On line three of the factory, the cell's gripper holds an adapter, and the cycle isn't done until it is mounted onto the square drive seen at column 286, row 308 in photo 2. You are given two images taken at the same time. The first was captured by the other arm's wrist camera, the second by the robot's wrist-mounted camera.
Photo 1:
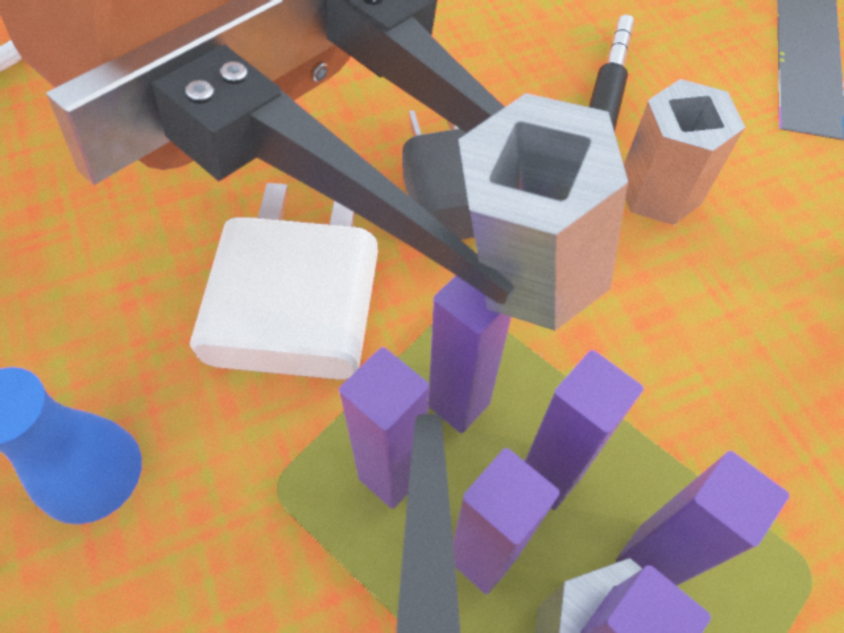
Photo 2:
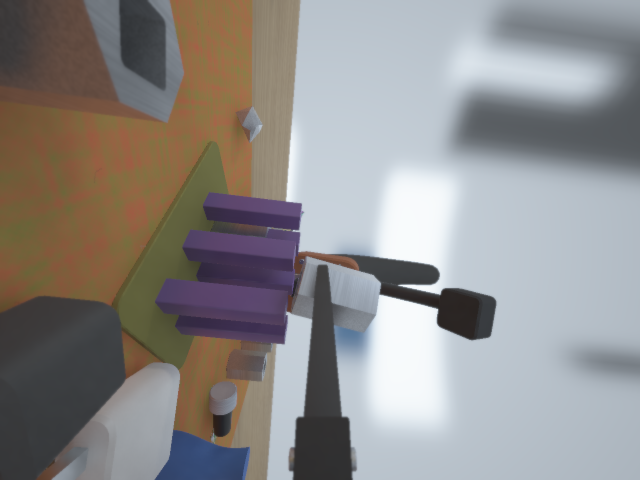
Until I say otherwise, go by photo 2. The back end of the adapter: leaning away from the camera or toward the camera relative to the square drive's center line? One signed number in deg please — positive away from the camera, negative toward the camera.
5
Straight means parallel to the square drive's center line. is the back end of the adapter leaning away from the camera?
yes
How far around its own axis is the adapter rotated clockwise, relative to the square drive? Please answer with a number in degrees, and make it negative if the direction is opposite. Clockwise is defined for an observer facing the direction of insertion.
-17
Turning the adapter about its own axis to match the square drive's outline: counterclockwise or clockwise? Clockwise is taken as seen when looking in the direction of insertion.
Clockwise
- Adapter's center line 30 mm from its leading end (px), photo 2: (358, 300)
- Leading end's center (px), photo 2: (298, 283)
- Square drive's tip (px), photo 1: (475, 296)
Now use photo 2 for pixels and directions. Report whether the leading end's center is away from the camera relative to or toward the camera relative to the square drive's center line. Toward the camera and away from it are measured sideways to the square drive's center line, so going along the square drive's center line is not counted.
Toward
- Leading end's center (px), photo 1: (542, 269)
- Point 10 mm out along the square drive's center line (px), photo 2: (306, 310)
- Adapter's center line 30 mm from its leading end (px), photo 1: (540, 179)
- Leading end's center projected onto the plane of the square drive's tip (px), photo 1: (538, 281)
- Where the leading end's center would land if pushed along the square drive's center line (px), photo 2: (288, 282)
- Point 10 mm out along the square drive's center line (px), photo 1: (479, 269)
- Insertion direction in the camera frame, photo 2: [-0.99, -0.11, -0.04]
